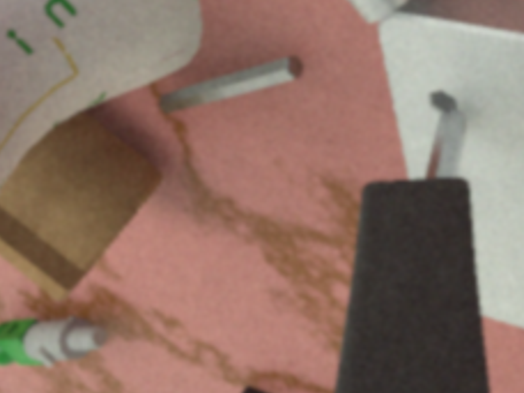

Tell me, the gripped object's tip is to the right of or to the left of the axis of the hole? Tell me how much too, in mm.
Right, 2.8 mm
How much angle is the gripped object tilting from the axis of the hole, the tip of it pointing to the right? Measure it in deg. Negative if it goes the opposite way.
-10
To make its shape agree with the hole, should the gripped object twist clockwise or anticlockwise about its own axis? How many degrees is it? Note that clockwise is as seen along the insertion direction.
Unclear from this view: somewhere between 20° clockwise and 8° anticlockwise. I'd look again from closer, or from another side.
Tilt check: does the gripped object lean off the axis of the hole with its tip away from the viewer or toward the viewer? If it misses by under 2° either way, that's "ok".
Away
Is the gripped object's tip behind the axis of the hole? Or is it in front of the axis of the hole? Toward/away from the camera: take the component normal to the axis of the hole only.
Behind
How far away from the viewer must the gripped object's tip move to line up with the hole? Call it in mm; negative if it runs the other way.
-1.5
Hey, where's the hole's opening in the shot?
(443, 103)
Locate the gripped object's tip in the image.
(453, 120)
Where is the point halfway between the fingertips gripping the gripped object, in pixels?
(420, 242)
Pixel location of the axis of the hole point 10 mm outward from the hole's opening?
(418, 146)
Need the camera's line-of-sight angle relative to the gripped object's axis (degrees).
38°
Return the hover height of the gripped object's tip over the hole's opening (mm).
0.7 mm
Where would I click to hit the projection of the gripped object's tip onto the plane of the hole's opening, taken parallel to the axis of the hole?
(455, 116)
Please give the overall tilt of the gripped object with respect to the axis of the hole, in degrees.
18°
